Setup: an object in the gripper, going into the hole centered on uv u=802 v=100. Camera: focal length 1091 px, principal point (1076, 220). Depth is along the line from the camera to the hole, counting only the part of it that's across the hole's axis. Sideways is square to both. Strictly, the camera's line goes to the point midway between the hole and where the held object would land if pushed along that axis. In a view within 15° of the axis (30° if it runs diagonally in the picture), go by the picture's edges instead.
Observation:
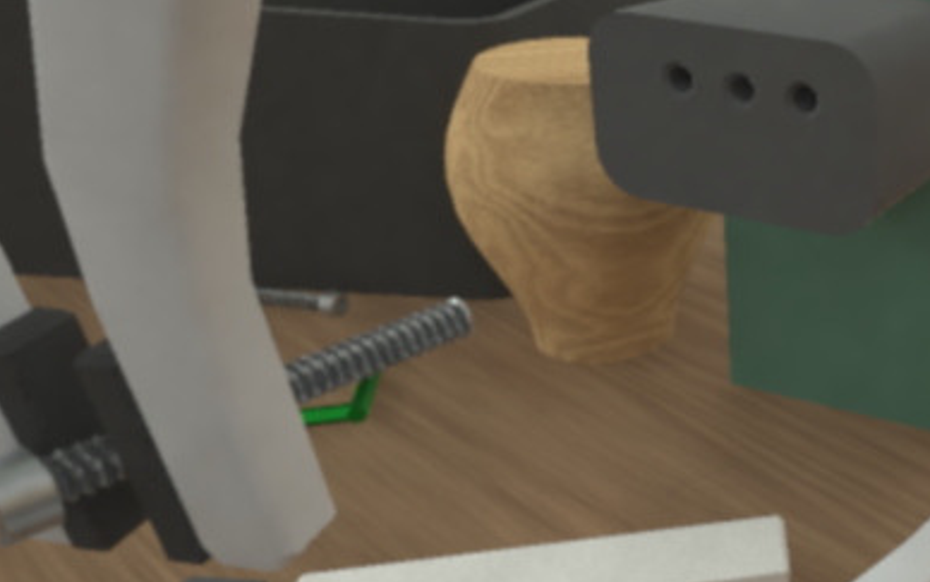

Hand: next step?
Tilt the object's back end 5° toward the bottom of the picture and 12° toward the viewer, pivoting on its tip. Move the object 4 mm toward the top of the picture and 4 mm away from the viewer. Then guide it straight in.

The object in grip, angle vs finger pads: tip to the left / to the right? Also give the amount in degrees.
right, 23°
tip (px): (462, 316)
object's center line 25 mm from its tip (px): (9, 498)
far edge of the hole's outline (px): (791, 106)
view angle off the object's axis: 64°
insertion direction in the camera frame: [0.28, -0.33, 0.90]
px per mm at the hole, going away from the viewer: 7.1
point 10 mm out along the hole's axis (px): (756, 121)
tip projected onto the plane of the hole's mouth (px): (843, 119)
